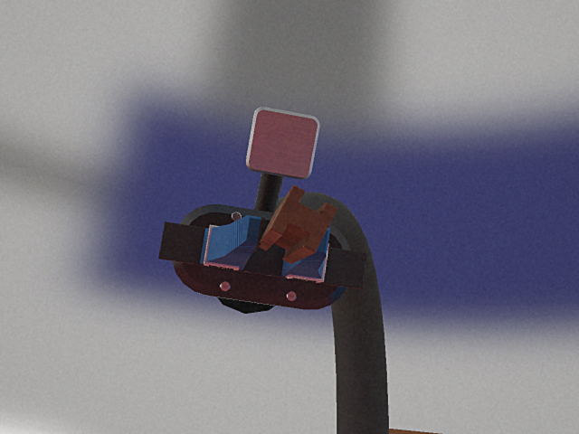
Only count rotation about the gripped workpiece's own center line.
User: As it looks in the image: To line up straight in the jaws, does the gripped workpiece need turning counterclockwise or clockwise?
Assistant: counterclockwise
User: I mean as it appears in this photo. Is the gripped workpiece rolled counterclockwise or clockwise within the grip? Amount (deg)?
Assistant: 19.1° clockwise
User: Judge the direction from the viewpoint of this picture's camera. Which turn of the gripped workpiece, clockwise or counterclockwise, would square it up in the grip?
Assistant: counterclockwise
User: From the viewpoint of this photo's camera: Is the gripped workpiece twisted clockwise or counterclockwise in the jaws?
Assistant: clockwise
